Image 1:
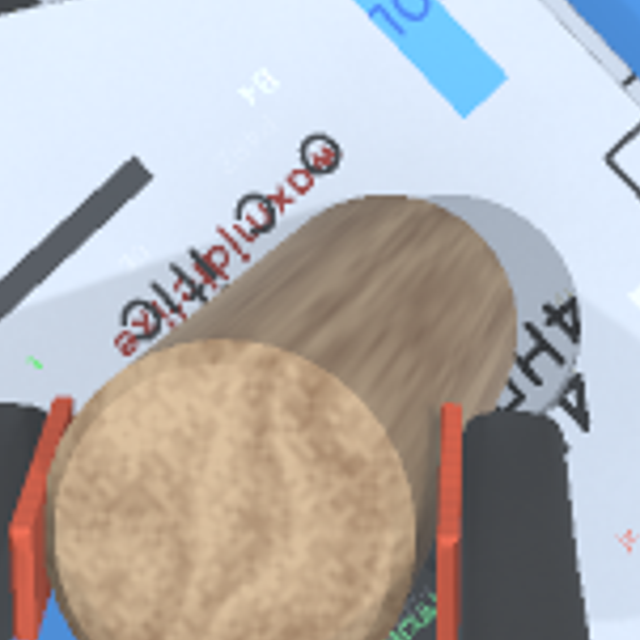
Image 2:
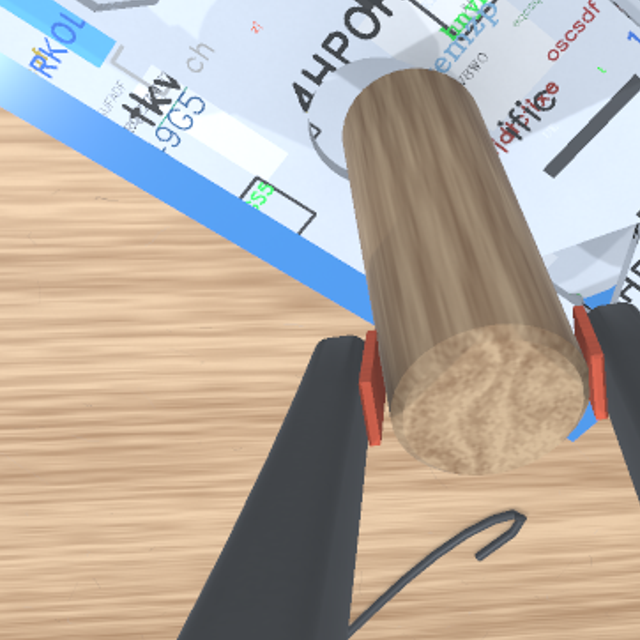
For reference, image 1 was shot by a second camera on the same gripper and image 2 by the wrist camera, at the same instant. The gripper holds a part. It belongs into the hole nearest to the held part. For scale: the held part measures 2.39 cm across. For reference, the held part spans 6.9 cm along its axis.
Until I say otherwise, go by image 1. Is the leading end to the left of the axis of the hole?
Yes
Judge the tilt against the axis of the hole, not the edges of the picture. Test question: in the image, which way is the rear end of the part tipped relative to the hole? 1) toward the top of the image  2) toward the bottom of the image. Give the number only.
1
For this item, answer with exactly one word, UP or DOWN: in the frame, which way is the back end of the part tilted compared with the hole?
UP
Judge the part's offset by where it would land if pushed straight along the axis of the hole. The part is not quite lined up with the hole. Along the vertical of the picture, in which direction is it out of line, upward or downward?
Upward
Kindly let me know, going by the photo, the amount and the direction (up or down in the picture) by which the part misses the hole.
Up, 1 mm
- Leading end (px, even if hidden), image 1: (389, 323)
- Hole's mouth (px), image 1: (450, 324)
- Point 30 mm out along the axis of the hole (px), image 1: (436, 409)
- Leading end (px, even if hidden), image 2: (411, 131)
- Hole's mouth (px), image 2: (379, 124)
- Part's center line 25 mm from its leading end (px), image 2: (434, 209)
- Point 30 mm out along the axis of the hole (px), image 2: (383, 216)
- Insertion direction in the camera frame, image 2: [-0.08, -0.61, 0.78]
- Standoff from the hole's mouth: 0.3 cm
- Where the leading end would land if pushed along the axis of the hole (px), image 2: (411, 124)
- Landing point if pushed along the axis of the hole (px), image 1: (391, 316)
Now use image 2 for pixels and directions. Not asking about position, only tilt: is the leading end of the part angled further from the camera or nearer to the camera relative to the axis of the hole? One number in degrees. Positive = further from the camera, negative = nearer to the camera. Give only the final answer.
-1
